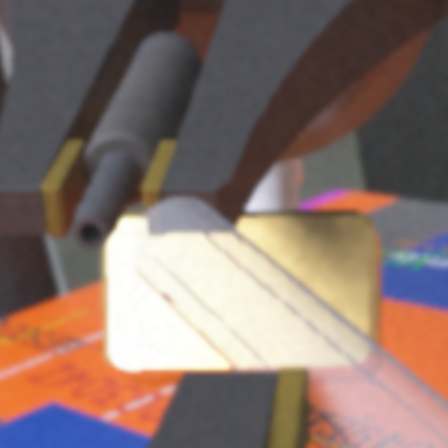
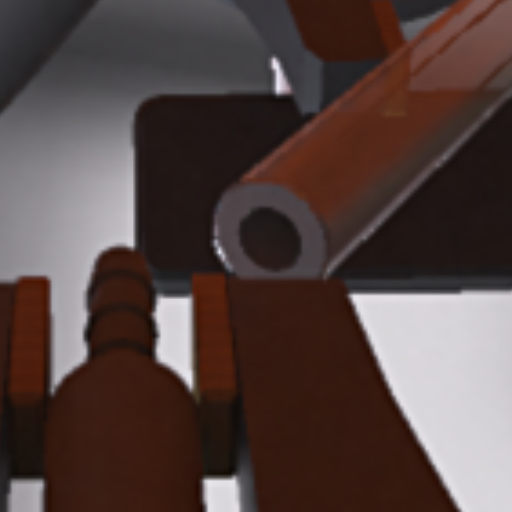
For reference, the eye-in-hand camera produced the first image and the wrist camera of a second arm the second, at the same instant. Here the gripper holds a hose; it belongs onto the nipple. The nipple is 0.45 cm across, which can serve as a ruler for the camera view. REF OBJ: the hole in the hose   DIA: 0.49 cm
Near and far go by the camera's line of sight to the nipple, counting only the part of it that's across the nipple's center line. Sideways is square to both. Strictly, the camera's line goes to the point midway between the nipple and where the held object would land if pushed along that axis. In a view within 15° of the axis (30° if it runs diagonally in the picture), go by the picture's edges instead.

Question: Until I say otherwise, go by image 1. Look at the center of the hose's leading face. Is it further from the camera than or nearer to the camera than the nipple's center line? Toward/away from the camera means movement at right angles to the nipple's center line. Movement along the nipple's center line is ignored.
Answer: Nearer
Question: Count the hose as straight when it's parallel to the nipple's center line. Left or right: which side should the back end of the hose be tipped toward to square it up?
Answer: Left
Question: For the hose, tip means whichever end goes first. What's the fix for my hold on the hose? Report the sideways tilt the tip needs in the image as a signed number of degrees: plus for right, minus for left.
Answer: 27°
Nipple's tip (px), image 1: [90, 233]
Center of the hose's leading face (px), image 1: [176, 244]
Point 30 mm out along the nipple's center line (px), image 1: [24, 374]
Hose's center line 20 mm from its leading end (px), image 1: [272, 330]
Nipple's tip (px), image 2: [120, 270]
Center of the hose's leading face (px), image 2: [269, 239]
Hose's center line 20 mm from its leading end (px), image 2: [383, 137]
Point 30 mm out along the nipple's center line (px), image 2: [118, 93]
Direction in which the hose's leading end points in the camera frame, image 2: [-0.51, 0.48, -0.71]
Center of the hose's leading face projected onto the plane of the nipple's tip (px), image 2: [283, 321]
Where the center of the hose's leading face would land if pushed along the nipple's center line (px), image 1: [193, 196]
